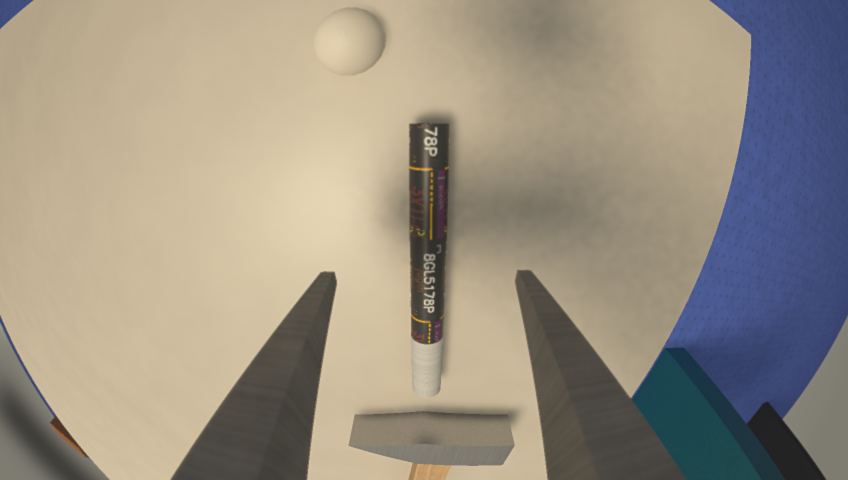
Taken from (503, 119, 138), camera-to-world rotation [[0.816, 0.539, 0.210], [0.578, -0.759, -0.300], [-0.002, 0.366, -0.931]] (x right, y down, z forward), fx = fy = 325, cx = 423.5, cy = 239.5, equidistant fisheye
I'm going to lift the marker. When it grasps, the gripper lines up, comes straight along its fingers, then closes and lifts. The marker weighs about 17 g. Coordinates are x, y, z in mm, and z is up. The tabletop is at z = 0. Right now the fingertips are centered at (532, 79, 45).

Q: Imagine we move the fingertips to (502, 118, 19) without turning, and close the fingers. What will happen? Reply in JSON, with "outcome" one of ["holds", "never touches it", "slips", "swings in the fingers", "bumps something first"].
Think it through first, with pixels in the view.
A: Open fingertips: (339, 122) and (503, 120)
Their height above the table: 19 mm
Way in: clear.
Between the pads: nothing. They close 2 mm short of it.
Answer: {"outcome": "never touches it"}

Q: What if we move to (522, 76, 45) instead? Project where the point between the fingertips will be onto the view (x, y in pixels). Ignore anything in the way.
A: (396, 267)

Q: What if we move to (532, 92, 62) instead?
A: (455, 270)
